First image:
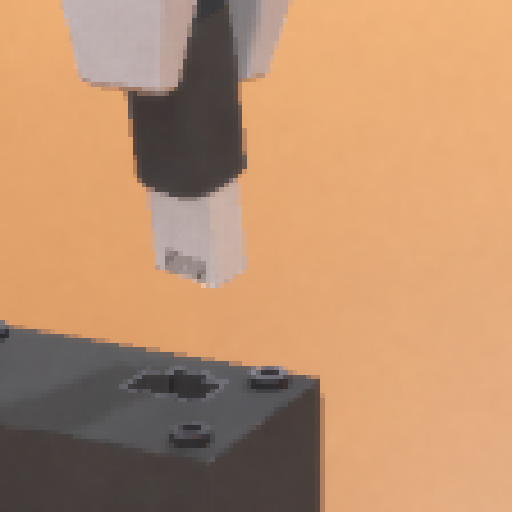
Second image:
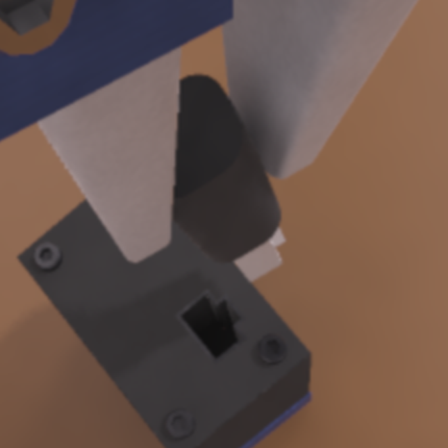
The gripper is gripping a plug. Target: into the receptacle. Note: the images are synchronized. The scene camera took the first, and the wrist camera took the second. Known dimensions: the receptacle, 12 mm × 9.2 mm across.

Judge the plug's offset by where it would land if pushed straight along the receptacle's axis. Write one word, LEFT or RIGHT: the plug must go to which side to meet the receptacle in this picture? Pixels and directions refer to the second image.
LEFT

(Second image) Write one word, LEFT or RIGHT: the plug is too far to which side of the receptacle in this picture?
RIGHT

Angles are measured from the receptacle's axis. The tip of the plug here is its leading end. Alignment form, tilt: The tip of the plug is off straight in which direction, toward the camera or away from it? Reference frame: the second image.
The tip is off straight by 5° away from the camera.

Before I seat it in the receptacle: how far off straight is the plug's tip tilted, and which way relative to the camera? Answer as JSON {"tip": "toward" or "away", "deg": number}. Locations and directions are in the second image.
{"tip": "away", "deg": 5}

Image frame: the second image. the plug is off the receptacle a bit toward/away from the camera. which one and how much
away, 7.8 mm

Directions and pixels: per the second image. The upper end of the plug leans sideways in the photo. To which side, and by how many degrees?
Left, 9°

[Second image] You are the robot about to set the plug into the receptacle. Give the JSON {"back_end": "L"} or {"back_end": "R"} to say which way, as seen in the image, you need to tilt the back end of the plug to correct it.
{"back_end": "R"}

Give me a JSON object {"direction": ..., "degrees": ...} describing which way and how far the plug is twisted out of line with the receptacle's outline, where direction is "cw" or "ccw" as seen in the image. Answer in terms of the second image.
{"direction": "cw", "degrees": 13}

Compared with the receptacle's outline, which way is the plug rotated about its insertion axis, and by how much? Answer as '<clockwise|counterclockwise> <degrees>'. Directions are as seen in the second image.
clockwise 13

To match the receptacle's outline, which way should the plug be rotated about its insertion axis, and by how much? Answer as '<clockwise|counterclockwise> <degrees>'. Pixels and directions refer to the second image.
counterclockwise 13
